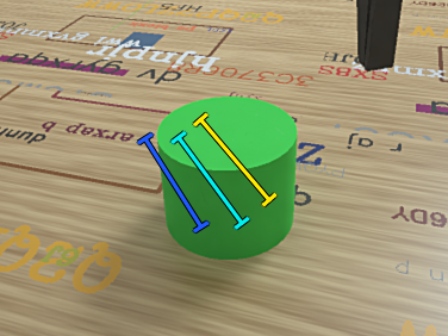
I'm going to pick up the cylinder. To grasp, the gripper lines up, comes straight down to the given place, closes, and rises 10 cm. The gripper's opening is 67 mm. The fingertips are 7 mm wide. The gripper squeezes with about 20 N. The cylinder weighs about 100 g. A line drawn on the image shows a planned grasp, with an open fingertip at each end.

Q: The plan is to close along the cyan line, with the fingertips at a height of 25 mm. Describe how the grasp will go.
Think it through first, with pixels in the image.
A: Open fingertips: (178, 137) and (241, 223)
Way in: clear.
The fingers overlap it by 19 mm from their tips.
Width at the pads: 55 mm
Once gripped, the pads press on it about 15° from head-on.
Weight: about 100 g
Center of mass: (228, 173), 10 mm horizontally from the middle of where it's gripped
The pads can hold that.
Answer: It's held firmly, and lifts cleanly.
